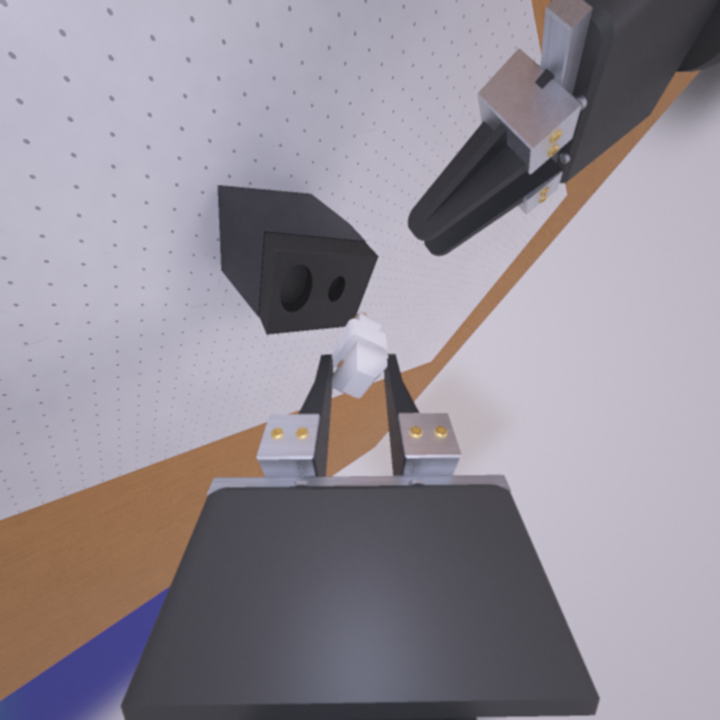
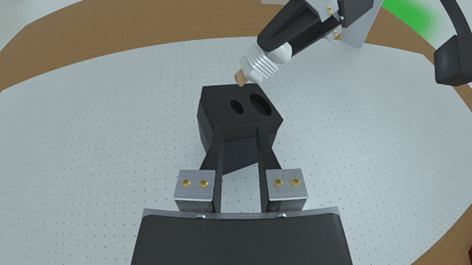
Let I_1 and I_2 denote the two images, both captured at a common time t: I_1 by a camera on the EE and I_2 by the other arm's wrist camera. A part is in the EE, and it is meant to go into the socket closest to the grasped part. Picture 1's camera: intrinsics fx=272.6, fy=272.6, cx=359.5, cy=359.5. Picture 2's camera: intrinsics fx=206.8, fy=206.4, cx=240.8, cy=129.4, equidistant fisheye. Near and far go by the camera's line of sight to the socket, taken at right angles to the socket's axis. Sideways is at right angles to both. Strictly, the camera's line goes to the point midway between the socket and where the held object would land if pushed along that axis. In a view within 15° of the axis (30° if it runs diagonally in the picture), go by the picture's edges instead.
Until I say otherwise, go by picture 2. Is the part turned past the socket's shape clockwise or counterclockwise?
clockwise

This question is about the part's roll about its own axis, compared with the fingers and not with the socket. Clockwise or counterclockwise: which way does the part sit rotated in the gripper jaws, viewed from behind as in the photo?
Clockwise

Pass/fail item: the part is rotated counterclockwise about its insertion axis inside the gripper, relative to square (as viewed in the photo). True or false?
False

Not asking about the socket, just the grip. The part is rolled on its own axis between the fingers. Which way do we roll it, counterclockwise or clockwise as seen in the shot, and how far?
Counterclockwise, 30°

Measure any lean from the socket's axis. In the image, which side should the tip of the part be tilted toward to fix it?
Right

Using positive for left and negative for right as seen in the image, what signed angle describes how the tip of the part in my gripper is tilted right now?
27°

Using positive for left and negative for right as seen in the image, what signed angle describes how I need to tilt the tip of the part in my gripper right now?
-27°

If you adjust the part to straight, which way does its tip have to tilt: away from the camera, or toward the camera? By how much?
Away from the camera, 13 degrees

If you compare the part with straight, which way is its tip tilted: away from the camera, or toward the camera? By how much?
Toward the camera, 13 degrees

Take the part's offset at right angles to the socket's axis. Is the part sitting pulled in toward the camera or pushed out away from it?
Pushed out away from the camera, 2.4 mm.

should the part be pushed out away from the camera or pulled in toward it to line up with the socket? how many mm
pulled in toward the camera, 2.4 mm

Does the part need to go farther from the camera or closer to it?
Closer to the camera, by 2.4 mm.

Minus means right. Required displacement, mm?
-6.7 mm

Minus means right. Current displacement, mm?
6.7 mm
